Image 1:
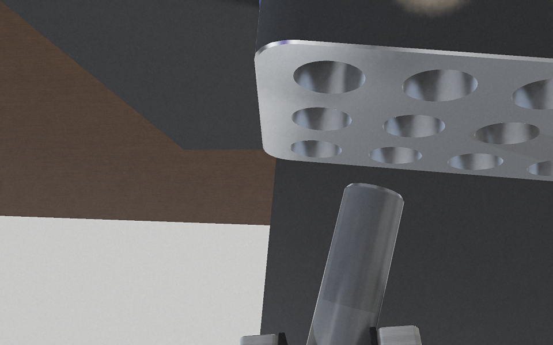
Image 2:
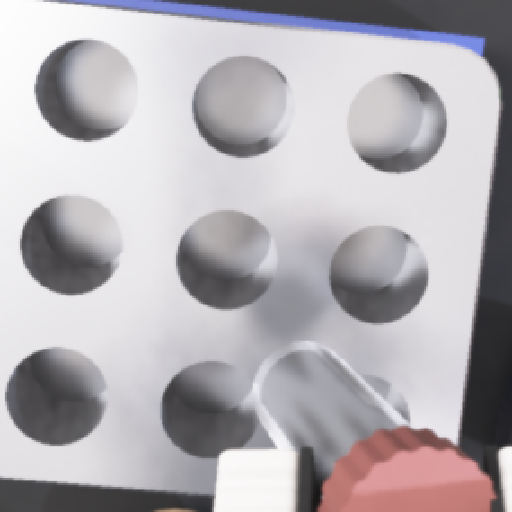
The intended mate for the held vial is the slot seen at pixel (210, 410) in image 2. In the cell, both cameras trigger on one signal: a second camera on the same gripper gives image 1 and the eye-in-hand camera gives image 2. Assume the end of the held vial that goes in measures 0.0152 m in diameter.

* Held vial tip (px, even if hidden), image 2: [299, 388]
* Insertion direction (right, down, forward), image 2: [-0.06, -0.08, 0.99]

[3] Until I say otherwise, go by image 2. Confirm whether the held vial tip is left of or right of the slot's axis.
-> Right

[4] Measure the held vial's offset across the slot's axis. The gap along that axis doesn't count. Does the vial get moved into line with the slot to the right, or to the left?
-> left
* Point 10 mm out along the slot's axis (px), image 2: [209, 430]
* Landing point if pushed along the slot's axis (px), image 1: [378, 104]
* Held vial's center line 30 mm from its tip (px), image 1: [347, 309]
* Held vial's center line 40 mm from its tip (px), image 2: [383, 489]

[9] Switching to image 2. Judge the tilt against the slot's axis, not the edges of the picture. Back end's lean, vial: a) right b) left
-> a

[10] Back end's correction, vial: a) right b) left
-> b
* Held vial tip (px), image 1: [374, 192]

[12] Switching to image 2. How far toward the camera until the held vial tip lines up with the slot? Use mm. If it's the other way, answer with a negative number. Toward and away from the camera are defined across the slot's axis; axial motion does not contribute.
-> -10.5

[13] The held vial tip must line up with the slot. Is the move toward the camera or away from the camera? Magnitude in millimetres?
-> Away, 10.5 mm
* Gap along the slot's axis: 24.4 mm
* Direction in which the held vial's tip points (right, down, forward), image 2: [-0.24, -0.07, 0.97]
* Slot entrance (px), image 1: [439, 86]
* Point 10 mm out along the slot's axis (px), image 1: [439, 124]
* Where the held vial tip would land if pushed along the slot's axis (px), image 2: [290, 344]
